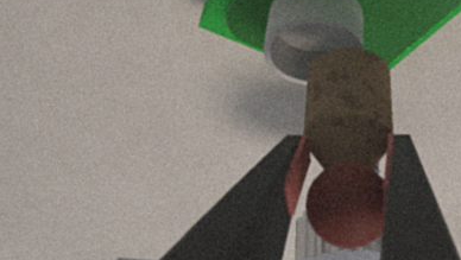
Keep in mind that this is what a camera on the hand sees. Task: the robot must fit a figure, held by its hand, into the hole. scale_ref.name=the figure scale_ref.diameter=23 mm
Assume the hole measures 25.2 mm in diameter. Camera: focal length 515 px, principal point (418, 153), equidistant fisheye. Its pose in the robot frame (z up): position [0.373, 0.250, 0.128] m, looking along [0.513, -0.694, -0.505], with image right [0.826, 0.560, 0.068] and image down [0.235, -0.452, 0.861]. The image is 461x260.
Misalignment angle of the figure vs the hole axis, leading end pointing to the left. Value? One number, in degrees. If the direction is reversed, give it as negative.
0
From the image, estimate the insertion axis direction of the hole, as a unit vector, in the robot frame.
[0.00, 0.00, -1.00]
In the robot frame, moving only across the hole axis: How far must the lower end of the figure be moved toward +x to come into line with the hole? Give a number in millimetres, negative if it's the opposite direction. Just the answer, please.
-9.2
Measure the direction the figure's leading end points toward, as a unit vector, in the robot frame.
[0.00, 0.00, -1.00]
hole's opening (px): (313, 54)
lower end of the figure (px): (349, 74)
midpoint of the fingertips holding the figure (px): (348, 146)
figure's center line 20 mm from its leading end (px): (348, 134)
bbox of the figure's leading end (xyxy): [309, 47, 388, 97]
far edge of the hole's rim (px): (313, 81)
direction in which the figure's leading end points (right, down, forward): [-0.07, -0.86, 0.50]
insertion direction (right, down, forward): [-0.07, -0.86, 0.50]
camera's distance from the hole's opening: 14.9 cm
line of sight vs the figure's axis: 51°
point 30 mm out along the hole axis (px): (307, 143)
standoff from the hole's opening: 7.4 mm
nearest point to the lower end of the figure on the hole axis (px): (311, 74)
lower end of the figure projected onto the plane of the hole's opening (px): (349, 54)
